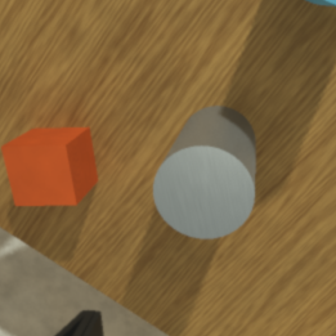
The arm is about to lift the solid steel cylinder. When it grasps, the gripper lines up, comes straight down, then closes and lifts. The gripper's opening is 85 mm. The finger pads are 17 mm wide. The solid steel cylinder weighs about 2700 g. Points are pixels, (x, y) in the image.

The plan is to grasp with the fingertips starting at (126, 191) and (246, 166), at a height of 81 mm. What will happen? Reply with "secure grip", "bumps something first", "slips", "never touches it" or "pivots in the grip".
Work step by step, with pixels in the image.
Way in: a finger hits the solid steel cylinder at (244, 168).
Answer: bumps something first
